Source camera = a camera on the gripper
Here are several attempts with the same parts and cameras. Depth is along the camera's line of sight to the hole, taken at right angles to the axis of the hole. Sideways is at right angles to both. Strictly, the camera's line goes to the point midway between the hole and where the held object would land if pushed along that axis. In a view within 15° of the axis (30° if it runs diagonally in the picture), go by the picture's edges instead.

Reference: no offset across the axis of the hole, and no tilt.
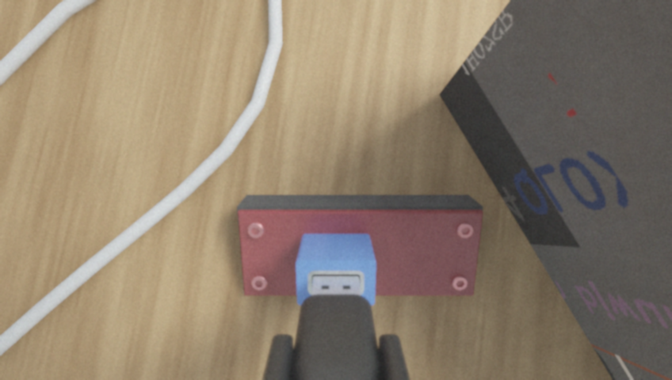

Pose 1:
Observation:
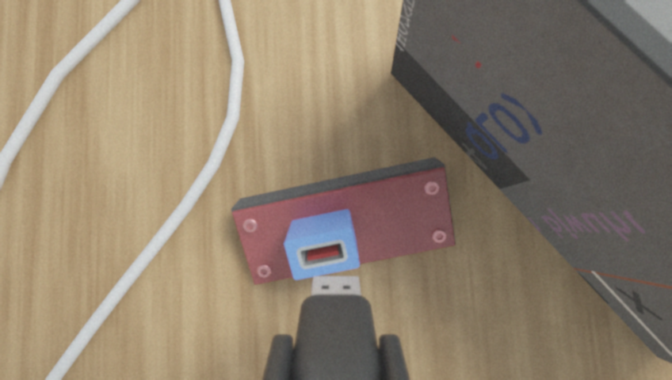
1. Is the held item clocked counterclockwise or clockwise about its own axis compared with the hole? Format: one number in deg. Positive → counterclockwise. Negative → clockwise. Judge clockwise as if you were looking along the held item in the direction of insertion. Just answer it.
-12.3
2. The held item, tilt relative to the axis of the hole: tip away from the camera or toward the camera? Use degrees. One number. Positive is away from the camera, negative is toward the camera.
0.0
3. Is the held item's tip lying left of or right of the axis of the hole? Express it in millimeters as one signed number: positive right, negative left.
4.3
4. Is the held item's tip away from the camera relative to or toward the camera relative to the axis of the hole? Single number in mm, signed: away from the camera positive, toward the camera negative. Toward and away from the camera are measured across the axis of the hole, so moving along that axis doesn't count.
0.9
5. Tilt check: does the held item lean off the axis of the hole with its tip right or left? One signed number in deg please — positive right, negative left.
0.0
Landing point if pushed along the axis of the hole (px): (335, 257)

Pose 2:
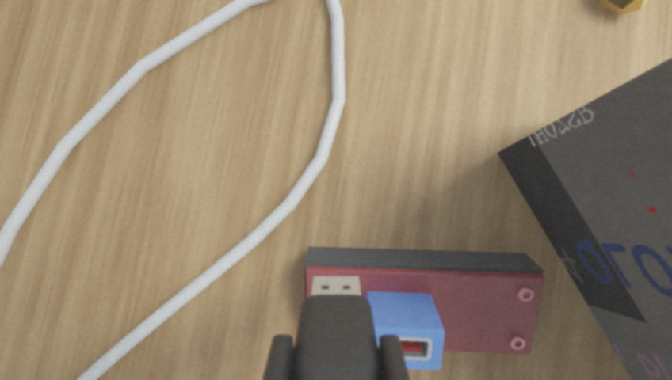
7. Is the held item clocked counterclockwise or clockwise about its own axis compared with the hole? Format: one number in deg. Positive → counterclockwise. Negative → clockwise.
0.5
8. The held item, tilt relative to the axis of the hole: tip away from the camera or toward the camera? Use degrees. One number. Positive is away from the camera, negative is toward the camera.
-0.3
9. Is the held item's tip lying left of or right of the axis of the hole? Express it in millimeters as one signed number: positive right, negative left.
-17.3
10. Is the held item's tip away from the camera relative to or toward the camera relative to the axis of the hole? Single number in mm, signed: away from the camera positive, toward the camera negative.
-21.5
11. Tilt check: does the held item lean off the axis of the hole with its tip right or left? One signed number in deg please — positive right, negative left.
-2.9
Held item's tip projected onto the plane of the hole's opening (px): (336, 282)

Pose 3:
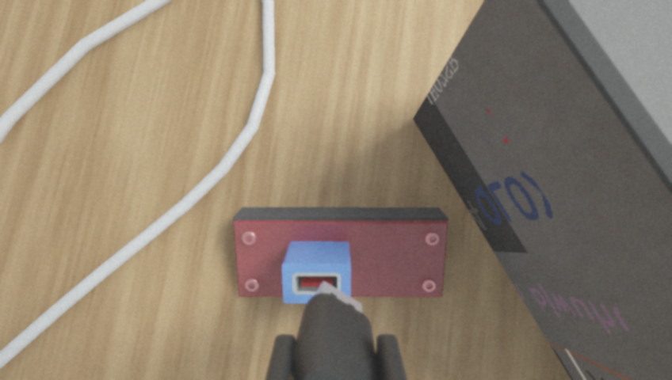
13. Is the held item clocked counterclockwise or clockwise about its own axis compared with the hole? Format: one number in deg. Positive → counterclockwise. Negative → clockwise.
-31.6
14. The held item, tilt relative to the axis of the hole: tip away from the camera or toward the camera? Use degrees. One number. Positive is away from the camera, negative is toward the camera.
7.7
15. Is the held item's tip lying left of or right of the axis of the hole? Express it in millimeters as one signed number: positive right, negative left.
6.4
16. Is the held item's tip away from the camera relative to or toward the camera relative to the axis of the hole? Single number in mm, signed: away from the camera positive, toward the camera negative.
-3.6
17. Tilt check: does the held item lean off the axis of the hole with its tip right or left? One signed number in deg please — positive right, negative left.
1.4
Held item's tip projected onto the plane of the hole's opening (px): (338, 274)

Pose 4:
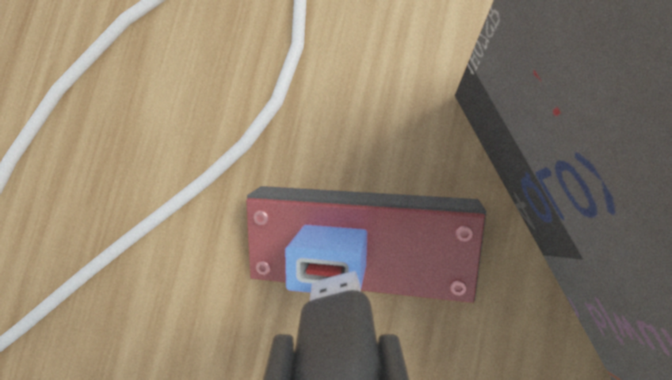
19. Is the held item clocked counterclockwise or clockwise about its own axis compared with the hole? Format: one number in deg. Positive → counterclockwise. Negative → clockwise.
17.4
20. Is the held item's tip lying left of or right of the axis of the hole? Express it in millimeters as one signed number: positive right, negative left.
4.6
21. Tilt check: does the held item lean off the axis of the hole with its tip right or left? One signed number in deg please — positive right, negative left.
-10.2
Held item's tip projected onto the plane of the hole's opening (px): (338, 276)

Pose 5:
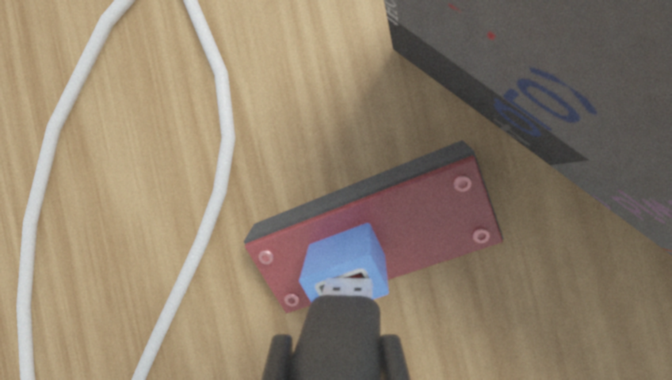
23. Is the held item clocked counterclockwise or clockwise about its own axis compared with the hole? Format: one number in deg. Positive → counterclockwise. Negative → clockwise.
-21.5
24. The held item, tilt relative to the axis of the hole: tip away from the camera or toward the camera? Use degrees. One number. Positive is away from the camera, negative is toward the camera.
7.2
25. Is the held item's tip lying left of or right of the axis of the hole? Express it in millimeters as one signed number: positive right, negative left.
1.5
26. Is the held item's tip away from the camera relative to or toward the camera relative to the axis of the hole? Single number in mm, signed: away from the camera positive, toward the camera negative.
-0.9
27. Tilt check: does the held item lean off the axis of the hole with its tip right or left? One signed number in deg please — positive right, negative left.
3.4
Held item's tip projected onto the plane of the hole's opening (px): (349, 284)

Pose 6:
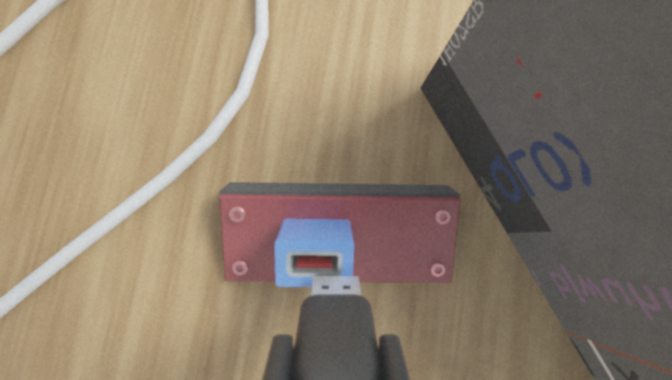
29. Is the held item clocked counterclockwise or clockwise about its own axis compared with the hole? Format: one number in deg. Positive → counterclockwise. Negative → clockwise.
1.1
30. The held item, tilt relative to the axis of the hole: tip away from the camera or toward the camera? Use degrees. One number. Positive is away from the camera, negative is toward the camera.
-1.6
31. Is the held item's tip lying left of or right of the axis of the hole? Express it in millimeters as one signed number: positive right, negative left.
5.9
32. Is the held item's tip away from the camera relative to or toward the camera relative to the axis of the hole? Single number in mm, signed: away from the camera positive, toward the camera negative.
4.2
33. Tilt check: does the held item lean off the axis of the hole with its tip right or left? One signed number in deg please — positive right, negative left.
1.1
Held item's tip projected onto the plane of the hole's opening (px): (335, 278)

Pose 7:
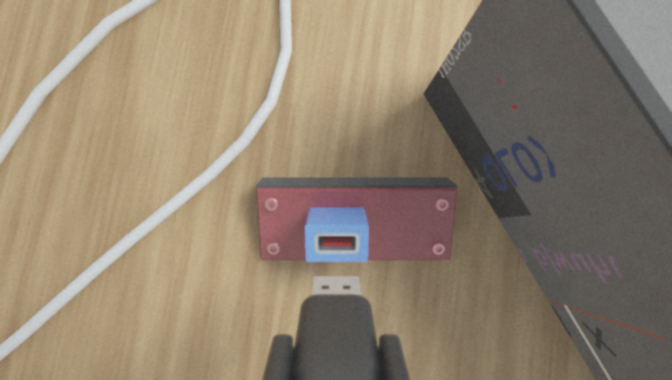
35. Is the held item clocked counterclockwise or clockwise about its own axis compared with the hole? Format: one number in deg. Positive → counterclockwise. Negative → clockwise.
0.0
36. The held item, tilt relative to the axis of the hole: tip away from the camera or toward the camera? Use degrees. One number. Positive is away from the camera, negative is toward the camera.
-0.1
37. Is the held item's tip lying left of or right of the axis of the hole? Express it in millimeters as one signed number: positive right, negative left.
-0.3
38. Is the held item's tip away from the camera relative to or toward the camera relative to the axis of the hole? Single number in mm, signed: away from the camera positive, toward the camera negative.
0.2
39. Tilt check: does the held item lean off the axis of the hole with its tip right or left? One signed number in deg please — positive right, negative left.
0.0
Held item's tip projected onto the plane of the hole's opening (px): (336, 243)
